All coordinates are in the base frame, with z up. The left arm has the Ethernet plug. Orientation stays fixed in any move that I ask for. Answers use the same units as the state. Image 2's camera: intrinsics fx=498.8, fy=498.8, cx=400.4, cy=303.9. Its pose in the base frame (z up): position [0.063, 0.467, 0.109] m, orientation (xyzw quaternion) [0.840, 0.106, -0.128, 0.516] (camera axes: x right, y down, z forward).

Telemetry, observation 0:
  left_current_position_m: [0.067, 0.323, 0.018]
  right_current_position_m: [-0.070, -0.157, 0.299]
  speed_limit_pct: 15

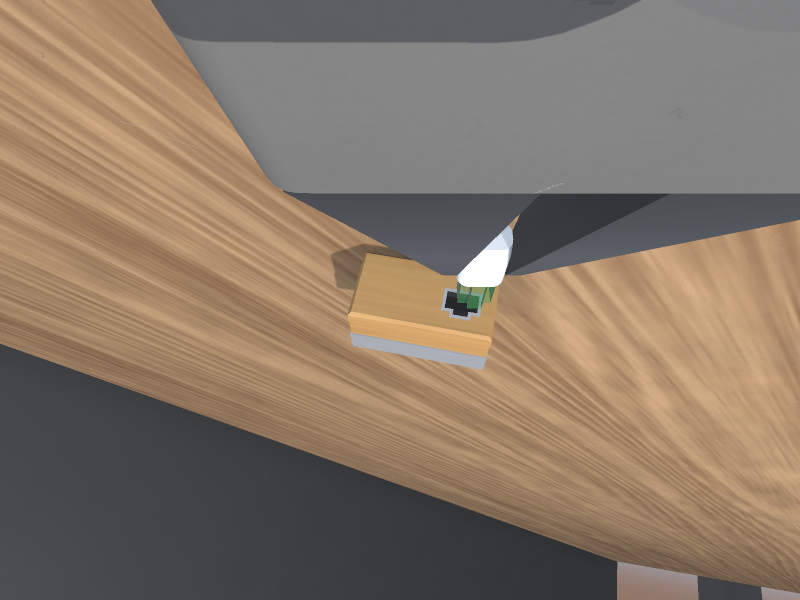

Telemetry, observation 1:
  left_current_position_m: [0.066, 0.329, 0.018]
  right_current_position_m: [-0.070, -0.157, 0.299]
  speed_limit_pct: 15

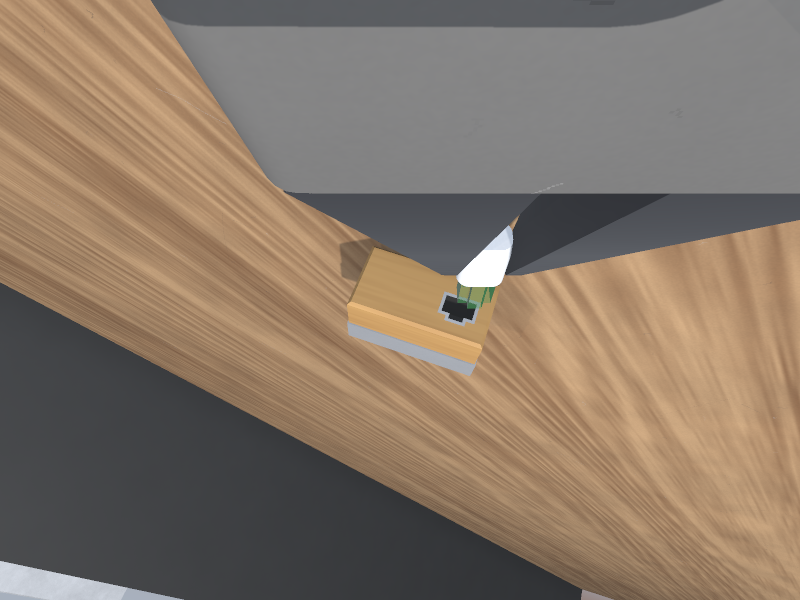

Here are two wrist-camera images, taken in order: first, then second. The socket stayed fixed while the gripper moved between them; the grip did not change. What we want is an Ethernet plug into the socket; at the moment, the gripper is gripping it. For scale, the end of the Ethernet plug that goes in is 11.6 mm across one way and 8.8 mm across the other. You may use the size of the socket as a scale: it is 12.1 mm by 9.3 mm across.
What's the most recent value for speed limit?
15%

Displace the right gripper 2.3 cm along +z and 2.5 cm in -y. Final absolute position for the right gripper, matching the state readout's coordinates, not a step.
[-0.070, -0.182, 0.322]
